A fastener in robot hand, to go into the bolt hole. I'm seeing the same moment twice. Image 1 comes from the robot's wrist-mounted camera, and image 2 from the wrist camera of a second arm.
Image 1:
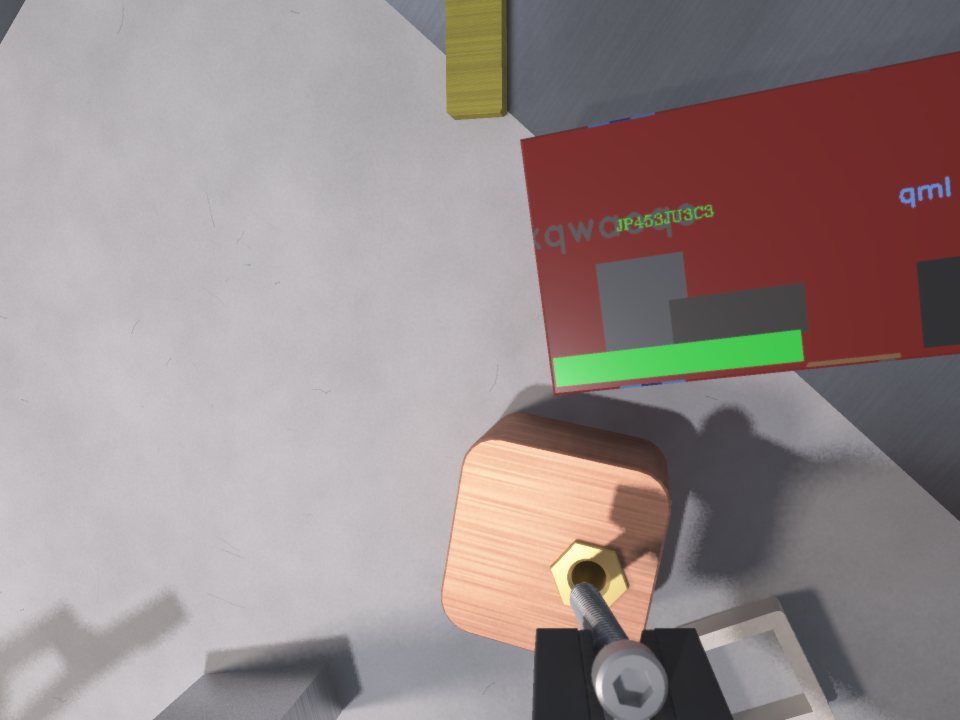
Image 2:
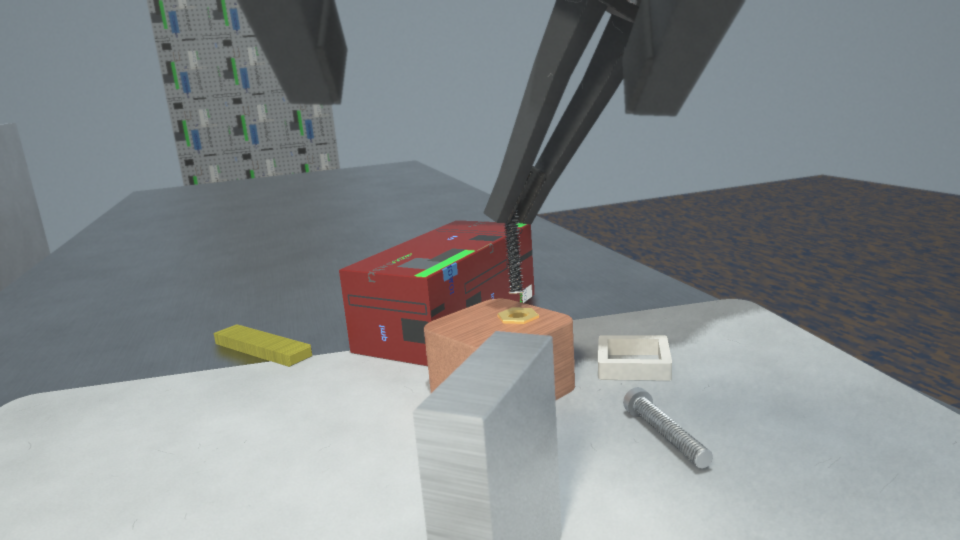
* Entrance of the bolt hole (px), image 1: (588, 579)
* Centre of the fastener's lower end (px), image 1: (584, 597)
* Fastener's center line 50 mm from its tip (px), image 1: (628, 679)
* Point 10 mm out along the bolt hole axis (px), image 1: (585, 596)
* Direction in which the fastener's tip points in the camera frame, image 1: [0.00, 0.07, 1.00]
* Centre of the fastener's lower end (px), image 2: (516, 293)
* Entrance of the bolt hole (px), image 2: (517, 313)
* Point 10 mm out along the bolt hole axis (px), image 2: (516, 294)
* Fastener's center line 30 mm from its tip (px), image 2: (511, 232)
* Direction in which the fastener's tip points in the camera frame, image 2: [0.08, 1.00, -0.02]
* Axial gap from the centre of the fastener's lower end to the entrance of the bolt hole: 10.8 mm
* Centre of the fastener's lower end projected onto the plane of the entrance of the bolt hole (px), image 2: (517, 313)
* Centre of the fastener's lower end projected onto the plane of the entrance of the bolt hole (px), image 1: (588, 579)

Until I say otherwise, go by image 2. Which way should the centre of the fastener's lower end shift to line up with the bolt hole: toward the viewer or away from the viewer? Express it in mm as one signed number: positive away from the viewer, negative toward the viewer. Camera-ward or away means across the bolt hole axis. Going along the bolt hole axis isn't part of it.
0.1

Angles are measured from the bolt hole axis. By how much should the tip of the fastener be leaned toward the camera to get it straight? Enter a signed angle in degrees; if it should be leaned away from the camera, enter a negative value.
-17°

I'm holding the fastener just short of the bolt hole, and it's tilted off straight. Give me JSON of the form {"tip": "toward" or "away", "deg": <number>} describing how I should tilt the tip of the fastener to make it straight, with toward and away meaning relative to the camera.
{"tip": "away", "deg": 17}

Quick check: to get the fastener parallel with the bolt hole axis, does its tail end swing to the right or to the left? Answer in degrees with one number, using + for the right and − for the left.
1

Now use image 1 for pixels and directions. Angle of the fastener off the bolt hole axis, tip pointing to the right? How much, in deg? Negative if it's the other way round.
-12

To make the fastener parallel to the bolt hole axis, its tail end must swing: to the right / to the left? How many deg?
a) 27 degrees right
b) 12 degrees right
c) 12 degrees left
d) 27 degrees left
c
